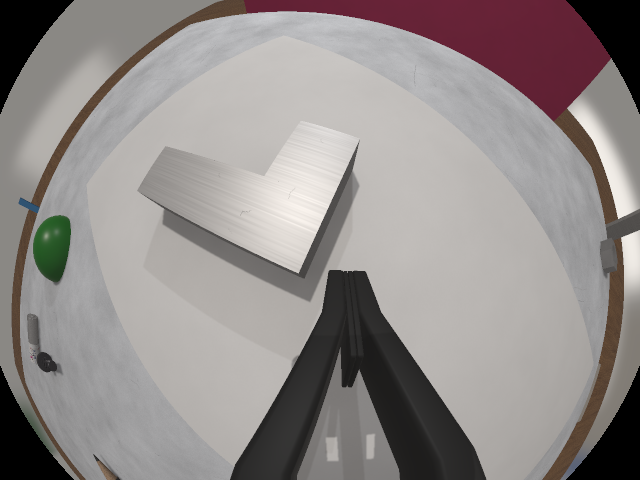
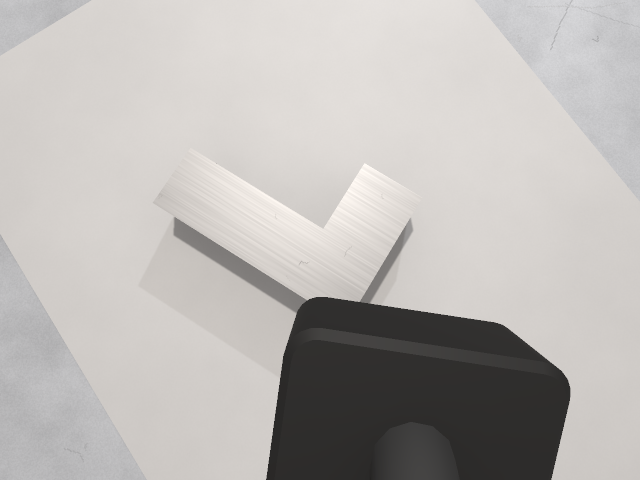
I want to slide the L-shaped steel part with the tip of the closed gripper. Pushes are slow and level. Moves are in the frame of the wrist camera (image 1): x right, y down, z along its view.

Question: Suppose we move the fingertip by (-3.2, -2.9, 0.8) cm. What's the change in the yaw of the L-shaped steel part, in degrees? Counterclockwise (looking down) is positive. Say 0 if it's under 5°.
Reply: 0

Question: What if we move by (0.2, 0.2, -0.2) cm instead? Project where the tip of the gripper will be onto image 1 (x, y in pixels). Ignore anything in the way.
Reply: (350, 296)

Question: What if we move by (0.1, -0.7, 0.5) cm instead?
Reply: (346, 271)
